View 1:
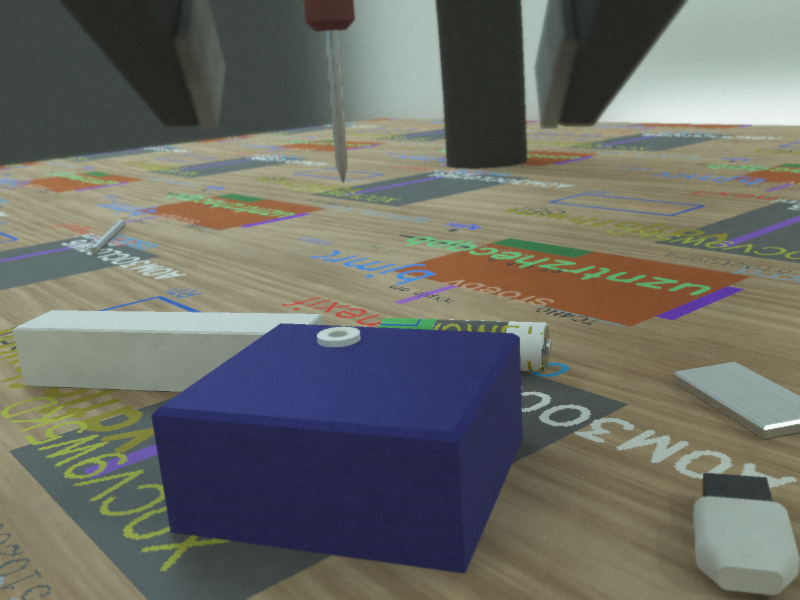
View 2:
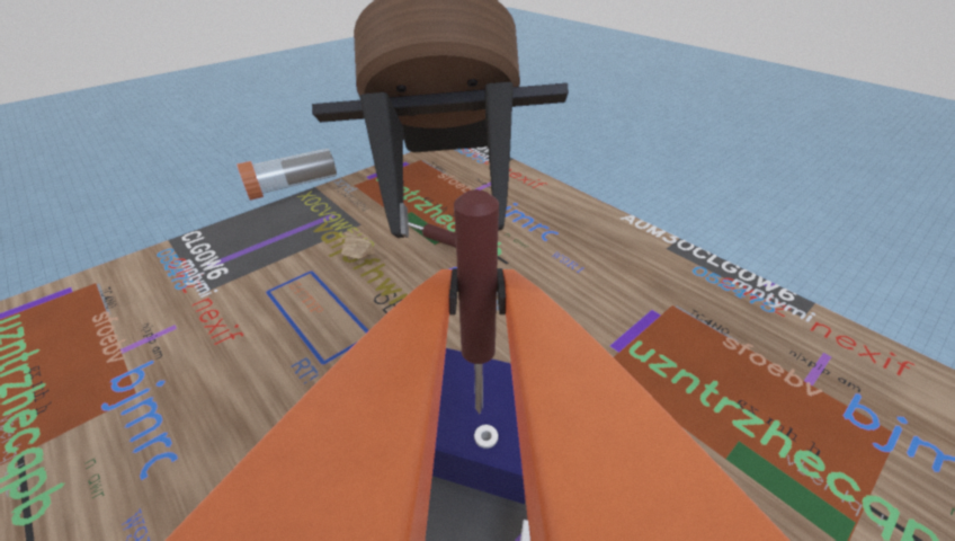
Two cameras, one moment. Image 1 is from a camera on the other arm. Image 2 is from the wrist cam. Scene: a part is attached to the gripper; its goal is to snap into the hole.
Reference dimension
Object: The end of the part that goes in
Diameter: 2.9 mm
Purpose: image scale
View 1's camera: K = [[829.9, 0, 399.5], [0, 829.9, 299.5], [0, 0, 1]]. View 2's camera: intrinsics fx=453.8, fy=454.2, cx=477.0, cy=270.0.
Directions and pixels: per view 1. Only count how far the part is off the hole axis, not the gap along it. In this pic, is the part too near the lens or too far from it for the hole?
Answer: Too far

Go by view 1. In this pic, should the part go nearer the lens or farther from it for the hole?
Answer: Nearer

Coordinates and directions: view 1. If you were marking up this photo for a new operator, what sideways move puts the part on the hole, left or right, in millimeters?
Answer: Left, 4.3 mm

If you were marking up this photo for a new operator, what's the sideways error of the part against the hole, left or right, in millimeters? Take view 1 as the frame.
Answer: Right, 4.3 mm

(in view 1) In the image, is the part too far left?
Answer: No
